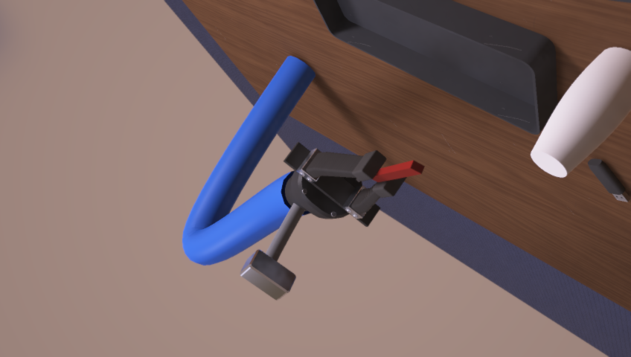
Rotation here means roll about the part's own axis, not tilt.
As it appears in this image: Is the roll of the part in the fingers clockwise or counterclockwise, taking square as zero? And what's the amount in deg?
counterclockwise, 12 degrees

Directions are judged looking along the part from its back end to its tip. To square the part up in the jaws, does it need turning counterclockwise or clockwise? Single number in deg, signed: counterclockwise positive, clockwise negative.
12

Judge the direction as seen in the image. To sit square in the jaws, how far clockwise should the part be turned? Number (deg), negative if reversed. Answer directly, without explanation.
12
